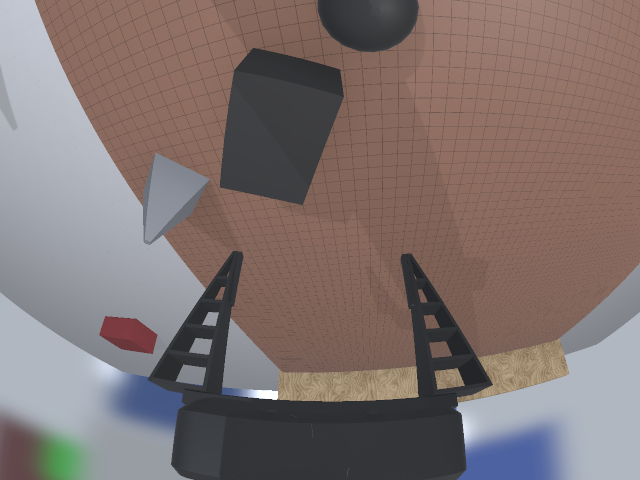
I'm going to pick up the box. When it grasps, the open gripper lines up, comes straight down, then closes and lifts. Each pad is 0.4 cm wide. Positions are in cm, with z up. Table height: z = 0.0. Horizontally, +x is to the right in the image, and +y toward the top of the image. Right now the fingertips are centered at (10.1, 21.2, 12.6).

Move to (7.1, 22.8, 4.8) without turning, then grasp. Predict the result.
It's held firmly, and lifts cleanly.

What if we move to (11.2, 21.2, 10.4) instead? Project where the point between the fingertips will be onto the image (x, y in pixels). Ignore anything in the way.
(343, 222)

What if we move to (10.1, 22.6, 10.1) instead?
(322, 199)

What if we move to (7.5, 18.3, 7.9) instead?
(283, 224)

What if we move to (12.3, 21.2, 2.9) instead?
(354, 147)

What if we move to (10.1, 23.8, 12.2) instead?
(322, 213)

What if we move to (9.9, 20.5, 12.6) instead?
(319, 262)

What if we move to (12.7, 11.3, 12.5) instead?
(355, 330)

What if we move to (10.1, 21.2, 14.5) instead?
(321, 289)
